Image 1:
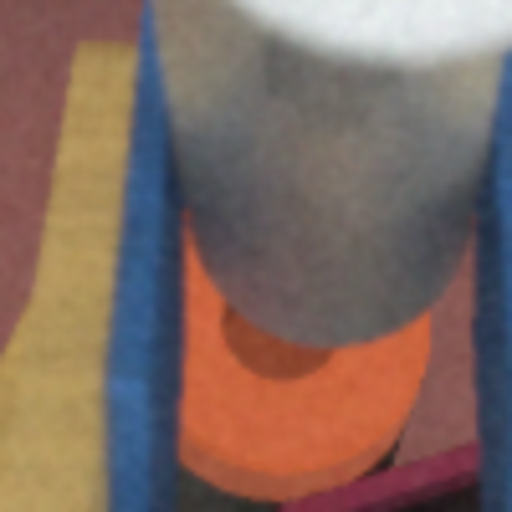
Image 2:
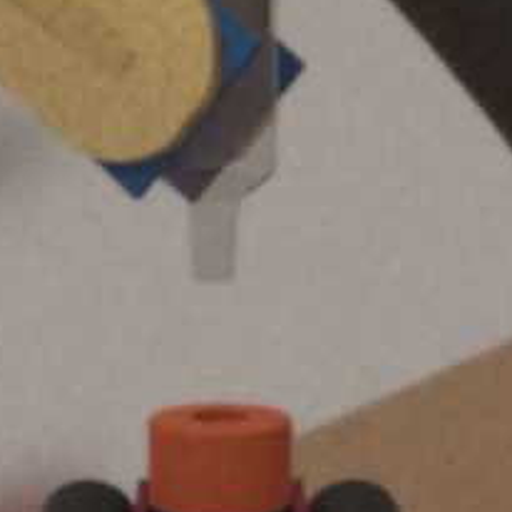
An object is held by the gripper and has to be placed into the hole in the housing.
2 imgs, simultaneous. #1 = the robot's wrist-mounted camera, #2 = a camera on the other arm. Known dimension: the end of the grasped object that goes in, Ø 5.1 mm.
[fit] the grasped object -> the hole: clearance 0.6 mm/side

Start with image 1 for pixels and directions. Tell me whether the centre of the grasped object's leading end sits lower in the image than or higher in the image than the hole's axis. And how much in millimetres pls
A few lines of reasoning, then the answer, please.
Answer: Leading end at (329, 258), hole at (281, 319)
Gap along the axis ≈ 14.5 mm
Pushed straight in, it lands at (318, 322)
Its miss has a component of 2.3 px down in the image
Scale that way ≈ 19.34 px/mm
Offset = 2.3 / 19.34 = 0.1 mm
Answer: Lower, 0.1 mm
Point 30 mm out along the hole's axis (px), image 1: (299, 175)
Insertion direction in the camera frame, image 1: [0.01, 0.41, 0.91]
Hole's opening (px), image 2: (220, 415)
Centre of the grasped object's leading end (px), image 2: (212, 281)
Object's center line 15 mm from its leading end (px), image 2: (213, 134)
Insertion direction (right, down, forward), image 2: [0.00, 0.99, 0.15]
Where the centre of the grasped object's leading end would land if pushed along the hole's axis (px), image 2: (213, 419)
